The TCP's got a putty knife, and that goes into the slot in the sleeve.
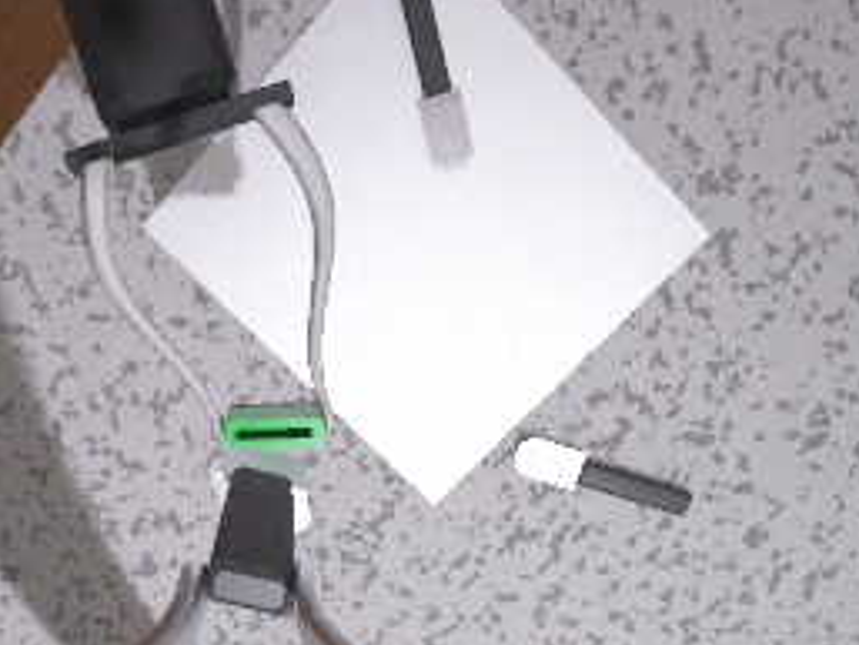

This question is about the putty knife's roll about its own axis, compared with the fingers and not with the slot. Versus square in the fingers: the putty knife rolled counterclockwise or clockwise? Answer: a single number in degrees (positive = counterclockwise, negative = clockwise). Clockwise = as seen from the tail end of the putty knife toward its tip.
-16
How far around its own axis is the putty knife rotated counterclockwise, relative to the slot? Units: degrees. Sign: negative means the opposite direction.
-16
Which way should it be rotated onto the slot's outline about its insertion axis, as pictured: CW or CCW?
CCW
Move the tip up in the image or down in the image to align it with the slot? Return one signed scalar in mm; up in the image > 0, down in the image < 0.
0.2
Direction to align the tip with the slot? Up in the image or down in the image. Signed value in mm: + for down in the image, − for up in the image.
-0.2
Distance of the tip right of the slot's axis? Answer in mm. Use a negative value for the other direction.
-2.4
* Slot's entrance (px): (273, 433)
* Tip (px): (265, 451)
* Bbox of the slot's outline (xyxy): [235, 427, 312, 440]
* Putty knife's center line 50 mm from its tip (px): (261, 487)
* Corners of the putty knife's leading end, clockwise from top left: (247, 445), (283, 453), (283, 456), (247, 448)
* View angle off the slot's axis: 11°
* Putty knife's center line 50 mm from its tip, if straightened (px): (261, 487)
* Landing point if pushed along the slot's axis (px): (267, 434)
